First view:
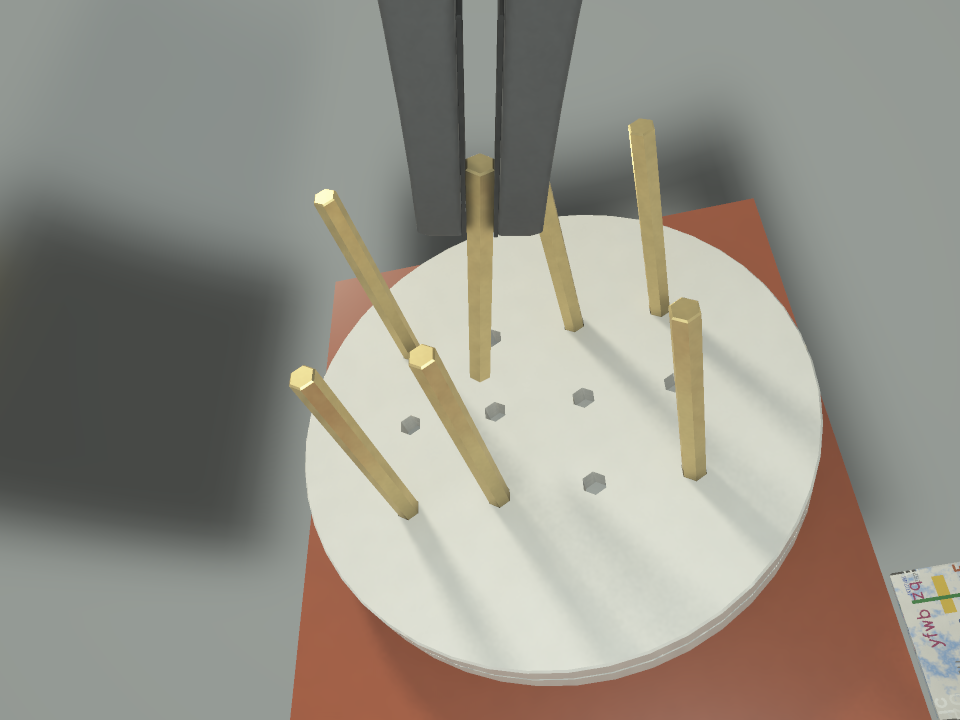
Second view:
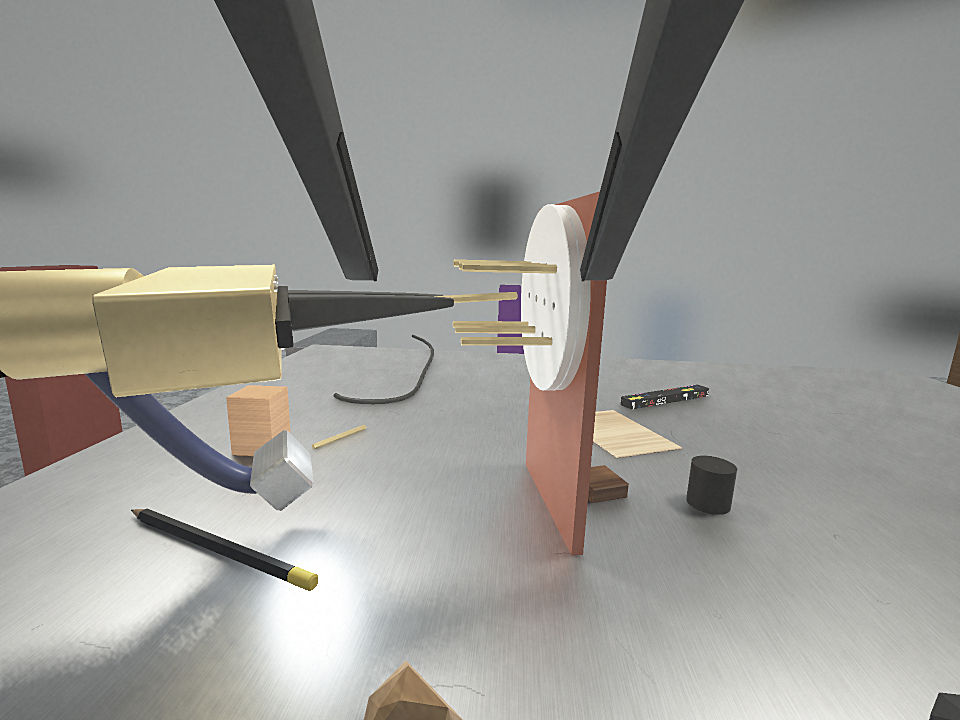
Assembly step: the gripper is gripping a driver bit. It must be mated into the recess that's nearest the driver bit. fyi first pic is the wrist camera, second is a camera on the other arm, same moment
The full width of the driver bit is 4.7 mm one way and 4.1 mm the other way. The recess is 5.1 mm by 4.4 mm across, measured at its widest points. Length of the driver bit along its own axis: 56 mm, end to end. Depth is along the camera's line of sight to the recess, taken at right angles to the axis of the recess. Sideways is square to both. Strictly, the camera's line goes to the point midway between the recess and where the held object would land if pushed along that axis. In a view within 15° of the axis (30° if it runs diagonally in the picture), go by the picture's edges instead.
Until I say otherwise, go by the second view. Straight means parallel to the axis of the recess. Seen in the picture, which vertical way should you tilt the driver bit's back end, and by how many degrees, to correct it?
Up, 3.8°

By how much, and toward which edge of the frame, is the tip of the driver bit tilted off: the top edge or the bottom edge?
3.8° toward the top edge

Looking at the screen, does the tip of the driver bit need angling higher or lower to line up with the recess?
Lower

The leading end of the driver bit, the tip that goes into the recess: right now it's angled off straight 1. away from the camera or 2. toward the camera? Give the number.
1

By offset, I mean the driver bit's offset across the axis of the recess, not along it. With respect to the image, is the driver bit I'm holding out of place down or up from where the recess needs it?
up

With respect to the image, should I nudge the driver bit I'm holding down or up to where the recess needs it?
down
